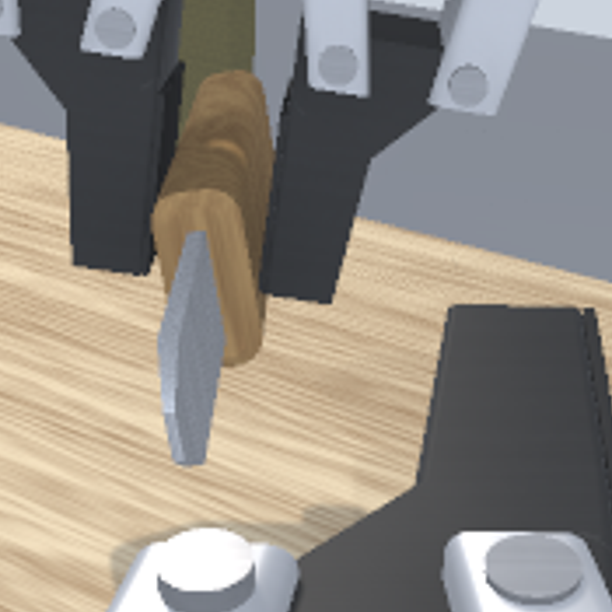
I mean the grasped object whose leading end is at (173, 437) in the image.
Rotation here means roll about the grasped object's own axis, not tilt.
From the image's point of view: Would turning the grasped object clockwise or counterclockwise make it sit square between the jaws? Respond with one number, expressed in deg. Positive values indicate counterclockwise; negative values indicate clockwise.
-16

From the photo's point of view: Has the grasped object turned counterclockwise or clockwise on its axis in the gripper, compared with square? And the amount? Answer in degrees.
Counterclockwise, 16°
